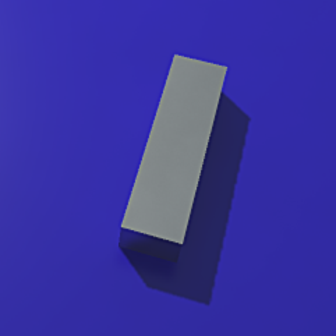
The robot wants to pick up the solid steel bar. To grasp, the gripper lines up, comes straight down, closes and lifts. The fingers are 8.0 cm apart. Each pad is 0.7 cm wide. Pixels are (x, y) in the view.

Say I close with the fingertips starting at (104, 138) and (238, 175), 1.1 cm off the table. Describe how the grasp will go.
It's held firmly, and lifts cleanly.
